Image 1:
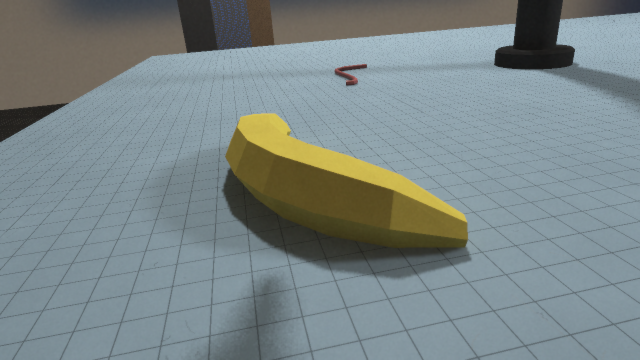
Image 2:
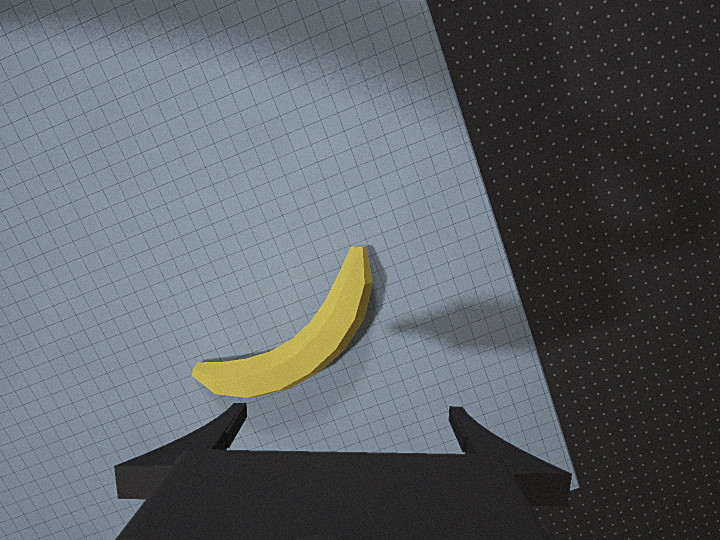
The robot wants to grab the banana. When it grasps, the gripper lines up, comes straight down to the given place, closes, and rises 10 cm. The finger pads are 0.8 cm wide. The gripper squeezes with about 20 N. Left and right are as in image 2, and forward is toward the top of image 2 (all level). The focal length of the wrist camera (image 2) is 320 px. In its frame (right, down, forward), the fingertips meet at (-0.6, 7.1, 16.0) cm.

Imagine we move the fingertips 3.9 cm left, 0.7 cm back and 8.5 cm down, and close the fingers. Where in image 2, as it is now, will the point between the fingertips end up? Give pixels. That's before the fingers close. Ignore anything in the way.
(302, 354)

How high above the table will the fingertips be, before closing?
2.5 cm

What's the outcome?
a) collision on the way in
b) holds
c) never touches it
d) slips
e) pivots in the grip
d
